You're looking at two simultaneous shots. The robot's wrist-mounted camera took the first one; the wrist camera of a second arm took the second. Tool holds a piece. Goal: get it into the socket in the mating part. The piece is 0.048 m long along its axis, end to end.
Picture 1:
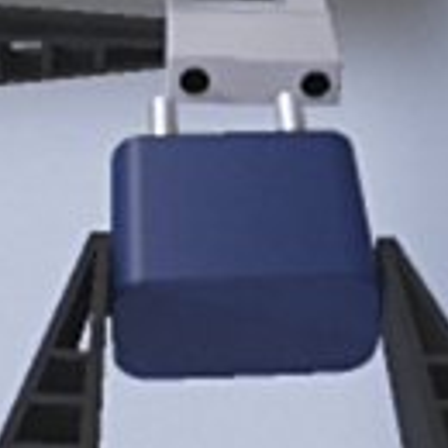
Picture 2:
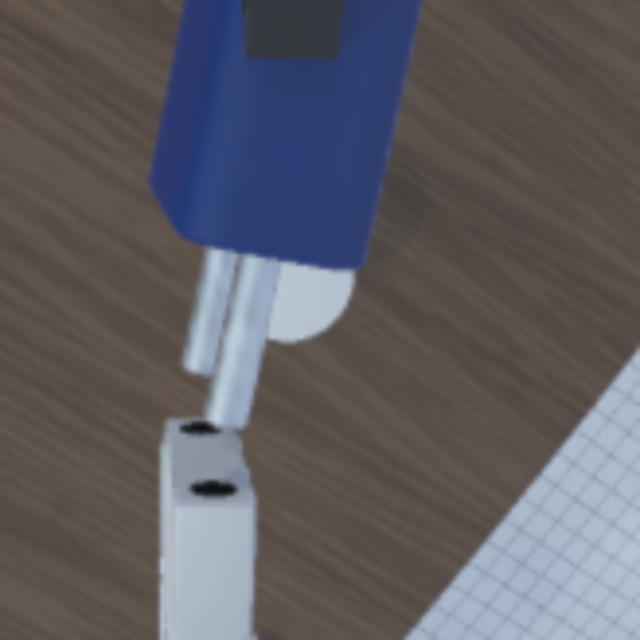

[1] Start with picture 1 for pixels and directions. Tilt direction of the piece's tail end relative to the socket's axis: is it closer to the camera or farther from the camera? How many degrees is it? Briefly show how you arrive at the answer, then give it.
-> If it were straight, the piece would be seen about 26° from end-on
It's seen about 37° from end-on
Its tail end leans 37 - 26 = 11° farther from the camera, so its tip points closer to the camera
Answer: 11 deg farther
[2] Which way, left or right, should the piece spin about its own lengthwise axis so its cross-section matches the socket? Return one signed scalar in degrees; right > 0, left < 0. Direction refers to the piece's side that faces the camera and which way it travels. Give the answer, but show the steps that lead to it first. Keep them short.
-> Across its tip, its midline runs from (149, 107) to (302, 102)
Matched to the socket, that would run from (149, 103) to (301, 105)
So it's rolled about 3° left
Answer: +3
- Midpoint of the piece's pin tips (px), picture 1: (225, 104)
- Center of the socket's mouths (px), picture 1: (255, 82)
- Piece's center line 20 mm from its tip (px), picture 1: (233, 189)
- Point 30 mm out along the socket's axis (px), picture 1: (267, 174)
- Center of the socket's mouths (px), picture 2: (206, 457)
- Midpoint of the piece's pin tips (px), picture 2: (211, 396)
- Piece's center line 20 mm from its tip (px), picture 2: (252, 206)
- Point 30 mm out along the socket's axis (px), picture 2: (212, 178)
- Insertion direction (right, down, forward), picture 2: [0.00, 0.96, 0.28]
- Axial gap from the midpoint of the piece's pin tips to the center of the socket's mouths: 8.4 mm
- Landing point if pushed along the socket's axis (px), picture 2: (209, 473)
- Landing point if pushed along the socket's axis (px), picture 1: (223, 81)
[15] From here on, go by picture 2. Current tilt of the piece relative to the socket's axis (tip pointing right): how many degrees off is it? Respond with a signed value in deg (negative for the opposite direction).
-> -11
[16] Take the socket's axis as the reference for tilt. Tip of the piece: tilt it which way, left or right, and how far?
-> 11° to the right
